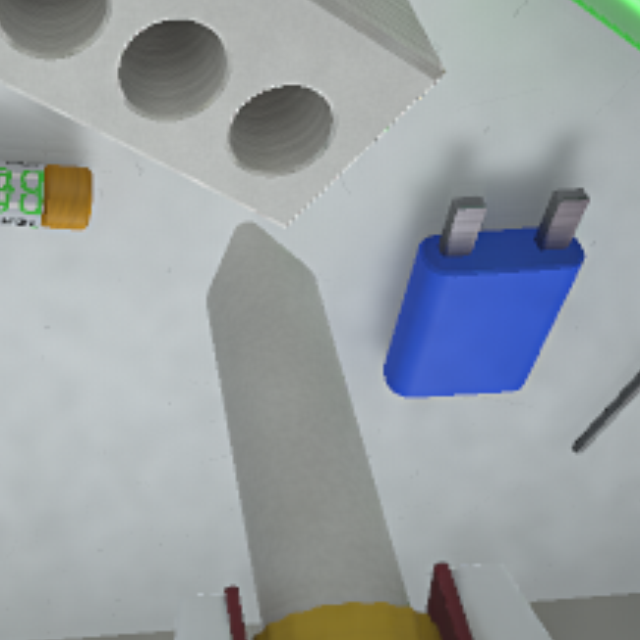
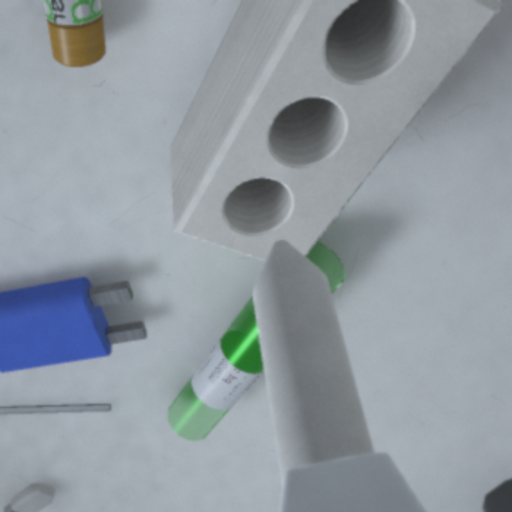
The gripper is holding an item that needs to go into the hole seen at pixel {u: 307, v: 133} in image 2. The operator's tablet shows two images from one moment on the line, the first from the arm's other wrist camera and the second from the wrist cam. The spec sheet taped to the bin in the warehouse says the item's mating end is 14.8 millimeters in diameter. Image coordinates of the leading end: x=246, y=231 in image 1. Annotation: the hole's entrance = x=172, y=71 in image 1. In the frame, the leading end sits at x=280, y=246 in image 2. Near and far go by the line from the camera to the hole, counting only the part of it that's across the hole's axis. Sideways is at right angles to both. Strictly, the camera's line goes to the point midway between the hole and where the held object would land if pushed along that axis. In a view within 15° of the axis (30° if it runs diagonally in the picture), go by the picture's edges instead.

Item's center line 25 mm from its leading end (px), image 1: x=276, y=361
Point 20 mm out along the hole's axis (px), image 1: x=186, y=149
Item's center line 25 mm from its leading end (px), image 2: x=299, y=334
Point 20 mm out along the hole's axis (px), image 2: x=323, y=186
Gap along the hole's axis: 26.8 mm
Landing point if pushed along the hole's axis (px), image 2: x=265, y=173
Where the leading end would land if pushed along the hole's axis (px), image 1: x=221, y=123

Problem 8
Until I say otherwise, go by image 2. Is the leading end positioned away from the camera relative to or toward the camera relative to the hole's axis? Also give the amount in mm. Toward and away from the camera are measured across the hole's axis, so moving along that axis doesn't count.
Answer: Away, 6.6 mm

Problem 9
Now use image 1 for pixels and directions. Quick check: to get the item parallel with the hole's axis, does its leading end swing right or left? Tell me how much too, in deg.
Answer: 0.0 degrees
